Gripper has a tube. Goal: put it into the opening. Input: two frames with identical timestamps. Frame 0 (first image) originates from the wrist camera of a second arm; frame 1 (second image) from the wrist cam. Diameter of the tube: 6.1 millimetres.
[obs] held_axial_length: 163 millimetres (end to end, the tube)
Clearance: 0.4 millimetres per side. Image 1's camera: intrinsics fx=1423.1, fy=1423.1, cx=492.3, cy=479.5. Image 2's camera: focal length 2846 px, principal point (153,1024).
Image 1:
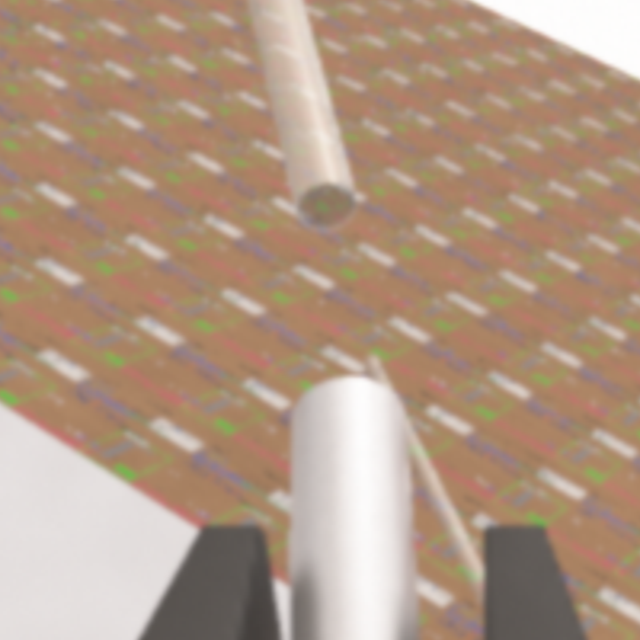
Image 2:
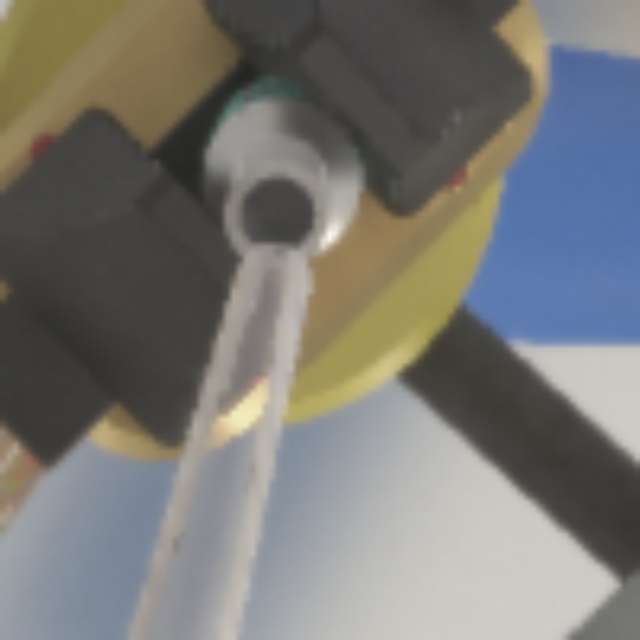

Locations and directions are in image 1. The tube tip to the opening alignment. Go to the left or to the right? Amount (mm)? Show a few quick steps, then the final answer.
Tip at (326,207), opening at (348,421)
Gap along the axis ≈ 29.7 mm
Pushed straight in, it lands at (329,408)
Its miss has a component of 18.7 px to the left
Scale that way ≈ 11.99 px/mm
Offset = 18.7 / 11.99 = 1.6 mm
Answer: 1.6 mm right

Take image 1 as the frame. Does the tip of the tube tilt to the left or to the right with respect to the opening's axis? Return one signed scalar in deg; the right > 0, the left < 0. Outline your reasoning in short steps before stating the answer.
Tip at (326,207)
30 mm back along its center line: (285,43)
If it were straight, that would be at (324,57)
The difference has a component of 37.8 px to the left
At about 8.97 px/mm, that's 37.8 / 8.97 = 4.2 mm
Its back end leans asin(4.2 / 30) = 8° that way, so its tip points to the right
Answer: 8

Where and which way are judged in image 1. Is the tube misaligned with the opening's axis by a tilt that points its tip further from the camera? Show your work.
Tip at (326,207)
30 mm back along its center line: (285,43)
If it were straight, that would be at (324,57)
The difference has a component of 14.4 px nearer to the camera
At about 8.22 px/mm, that's 14.4 / 8.22 = 1.8 mm
Its back end leans asin(1.8 / 30) = 3° that way, so its tip points further from the camera
Answer: Yes

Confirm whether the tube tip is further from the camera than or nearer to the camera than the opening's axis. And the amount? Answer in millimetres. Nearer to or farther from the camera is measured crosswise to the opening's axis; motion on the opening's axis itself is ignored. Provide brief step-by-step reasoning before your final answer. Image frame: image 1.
Tip at (326,207), opening at (348,421)
Gap along the axis ≈ 29.7 mm
Pushed straight in, it lands at (329,408)
Its miss has a component of 13.8 px nearer to the camera
Scale that way ≈ 8.89 px/mm
Offset = 13.8 / 8.89 = 1.6 mm
Answer: 1.6 mm nearer
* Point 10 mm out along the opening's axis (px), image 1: (346,346)
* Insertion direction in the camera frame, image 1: [0.09, 0.70, -0.71]
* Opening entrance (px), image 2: (277,215)
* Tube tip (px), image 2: (273,279)
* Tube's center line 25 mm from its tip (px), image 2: (251,369)
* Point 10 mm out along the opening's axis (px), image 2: (275,227)
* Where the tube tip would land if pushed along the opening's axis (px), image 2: (277,240)

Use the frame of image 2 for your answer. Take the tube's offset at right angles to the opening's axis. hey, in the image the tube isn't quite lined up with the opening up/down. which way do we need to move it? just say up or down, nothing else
up
